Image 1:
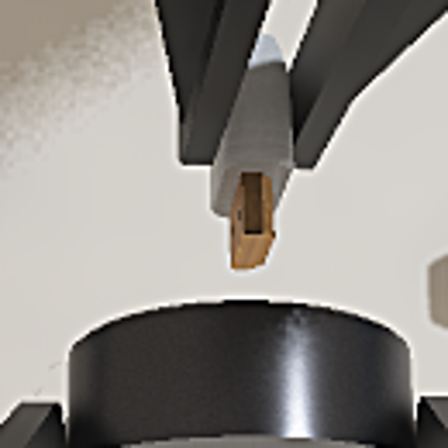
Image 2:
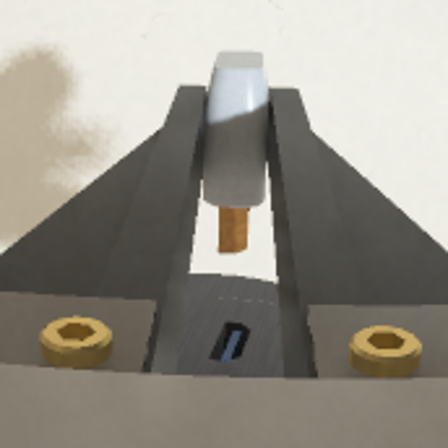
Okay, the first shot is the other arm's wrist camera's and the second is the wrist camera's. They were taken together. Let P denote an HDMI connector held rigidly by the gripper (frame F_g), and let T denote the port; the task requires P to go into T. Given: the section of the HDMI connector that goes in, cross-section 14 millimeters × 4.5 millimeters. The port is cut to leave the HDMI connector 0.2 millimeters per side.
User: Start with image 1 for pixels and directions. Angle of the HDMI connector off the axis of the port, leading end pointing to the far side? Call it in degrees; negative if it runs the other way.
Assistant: 2
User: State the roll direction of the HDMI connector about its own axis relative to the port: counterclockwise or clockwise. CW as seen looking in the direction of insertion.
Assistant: counterclockwise
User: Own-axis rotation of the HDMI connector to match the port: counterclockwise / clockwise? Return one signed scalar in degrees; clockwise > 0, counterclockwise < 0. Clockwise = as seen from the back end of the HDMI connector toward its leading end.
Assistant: 8
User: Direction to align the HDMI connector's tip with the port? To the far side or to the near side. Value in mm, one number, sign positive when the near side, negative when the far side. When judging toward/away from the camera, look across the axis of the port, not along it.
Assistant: 7
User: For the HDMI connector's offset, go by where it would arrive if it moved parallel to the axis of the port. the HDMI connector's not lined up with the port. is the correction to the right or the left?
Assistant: to the right
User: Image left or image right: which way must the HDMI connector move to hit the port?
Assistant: Image right
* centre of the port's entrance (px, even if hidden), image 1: (269, 343)
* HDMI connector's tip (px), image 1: (253, 252)
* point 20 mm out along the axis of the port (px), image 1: (266, 199)
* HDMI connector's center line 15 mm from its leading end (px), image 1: (249, 153)
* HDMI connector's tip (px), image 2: (234, 238)
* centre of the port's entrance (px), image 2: (231, 341)
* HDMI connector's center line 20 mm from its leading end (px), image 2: (237, 122)
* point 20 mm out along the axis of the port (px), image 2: (238, 228)
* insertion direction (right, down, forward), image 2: [-0.05, 0.98, 0.18]
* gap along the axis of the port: 15 mm
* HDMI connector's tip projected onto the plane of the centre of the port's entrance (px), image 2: (229, 321)
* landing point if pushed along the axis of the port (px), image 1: (255, 361)
